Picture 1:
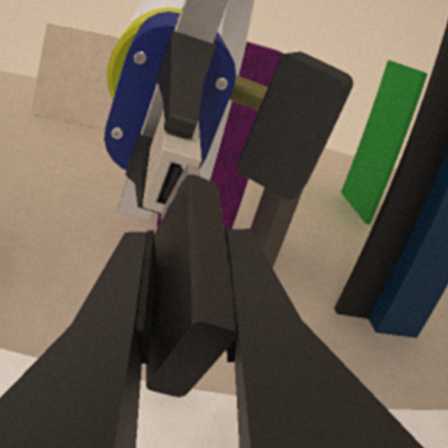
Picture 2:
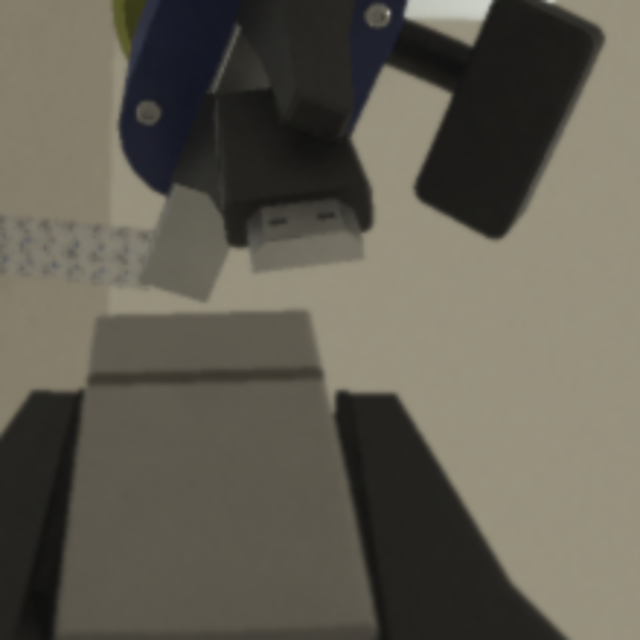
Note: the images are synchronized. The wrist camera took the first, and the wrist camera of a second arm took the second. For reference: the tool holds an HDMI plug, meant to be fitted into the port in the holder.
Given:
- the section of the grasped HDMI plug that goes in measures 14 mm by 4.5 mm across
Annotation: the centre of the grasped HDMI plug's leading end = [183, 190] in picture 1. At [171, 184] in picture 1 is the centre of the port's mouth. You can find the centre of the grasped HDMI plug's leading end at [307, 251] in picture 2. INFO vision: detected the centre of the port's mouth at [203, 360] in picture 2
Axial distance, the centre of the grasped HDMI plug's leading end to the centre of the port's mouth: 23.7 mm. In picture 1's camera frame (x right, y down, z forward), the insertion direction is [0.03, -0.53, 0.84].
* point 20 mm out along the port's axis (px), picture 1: [169, 225]
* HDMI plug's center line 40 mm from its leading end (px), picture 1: [187, 319]
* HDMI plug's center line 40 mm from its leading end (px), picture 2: [278, 128]
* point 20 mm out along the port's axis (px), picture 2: [199, 263]
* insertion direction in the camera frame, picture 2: [0.02, 0.50, -0.86]
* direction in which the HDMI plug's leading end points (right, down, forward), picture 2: [0.02, 0.52, -0.85]
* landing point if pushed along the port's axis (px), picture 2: [333, 362]
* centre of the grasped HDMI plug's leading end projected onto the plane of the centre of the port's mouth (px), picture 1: [183, 145]

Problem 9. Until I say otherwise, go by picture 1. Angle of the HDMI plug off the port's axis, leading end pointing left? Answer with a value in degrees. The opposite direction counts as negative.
1

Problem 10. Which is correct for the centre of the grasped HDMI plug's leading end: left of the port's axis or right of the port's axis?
right

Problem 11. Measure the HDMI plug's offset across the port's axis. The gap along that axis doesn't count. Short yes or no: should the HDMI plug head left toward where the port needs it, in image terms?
Yes

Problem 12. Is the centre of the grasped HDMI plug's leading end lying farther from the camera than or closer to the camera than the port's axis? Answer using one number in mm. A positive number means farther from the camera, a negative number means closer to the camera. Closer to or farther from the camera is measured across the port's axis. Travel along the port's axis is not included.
-12.7

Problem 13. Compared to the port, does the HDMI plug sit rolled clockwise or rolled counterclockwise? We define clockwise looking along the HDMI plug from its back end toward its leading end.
clockwise

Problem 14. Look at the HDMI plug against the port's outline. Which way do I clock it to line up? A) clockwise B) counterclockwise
B
